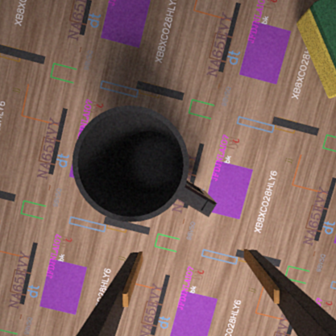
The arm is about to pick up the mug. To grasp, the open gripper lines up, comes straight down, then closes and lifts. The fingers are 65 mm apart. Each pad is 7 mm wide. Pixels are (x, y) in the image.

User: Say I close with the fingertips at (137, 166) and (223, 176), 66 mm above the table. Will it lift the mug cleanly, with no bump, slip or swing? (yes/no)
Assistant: yes
